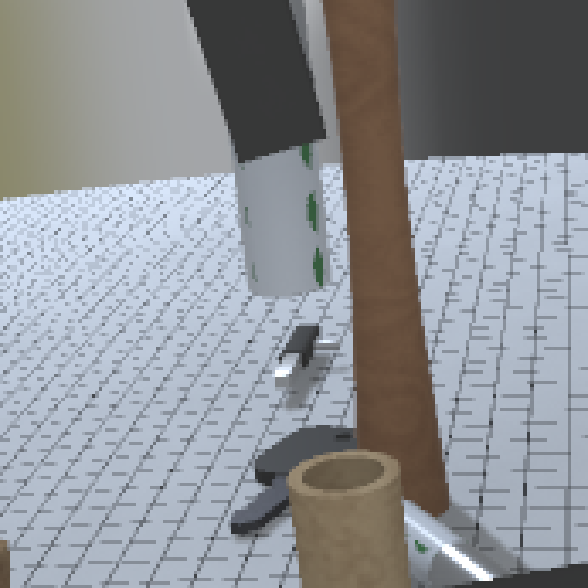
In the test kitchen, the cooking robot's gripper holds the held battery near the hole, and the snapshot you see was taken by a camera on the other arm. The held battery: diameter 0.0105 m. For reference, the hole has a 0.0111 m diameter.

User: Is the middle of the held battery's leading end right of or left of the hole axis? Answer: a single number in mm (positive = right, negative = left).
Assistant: -4
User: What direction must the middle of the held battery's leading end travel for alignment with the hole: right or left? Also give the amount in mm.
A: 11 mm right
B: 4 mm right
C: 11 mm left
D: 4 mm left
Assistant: B
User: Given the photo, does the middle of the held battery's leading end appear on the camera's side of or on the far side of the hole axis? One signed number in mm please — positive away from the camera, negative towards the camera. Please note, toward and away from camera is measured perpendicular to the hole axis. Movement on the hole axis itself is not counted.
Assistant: -2
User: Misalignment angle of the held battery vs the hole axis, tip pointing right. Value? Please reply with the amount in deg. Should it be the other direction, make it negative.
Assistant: -0.1
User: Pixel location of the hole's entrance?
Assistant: [343, 473]
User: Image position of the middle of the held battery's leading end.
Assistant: [290, 286]
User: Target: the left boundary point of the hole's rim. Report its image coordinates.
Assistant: [302, 478]
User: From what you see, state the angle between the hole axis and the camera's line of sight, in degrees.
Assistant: 66.3°
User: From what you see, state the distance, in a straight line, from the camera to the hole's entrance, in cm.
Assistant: 18.8 cm
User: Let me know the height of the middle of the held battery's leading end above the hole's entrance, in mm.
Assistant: 27 mm
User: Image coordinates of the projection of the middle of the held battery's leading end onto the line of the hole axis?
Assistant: [321, 278]
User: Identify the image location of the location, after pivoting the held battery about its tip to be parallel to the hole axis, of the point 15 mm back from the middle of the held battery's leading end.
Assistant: [276, 170]
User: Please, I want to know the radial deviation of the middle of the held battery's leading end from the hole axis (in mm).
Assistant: 4 mm
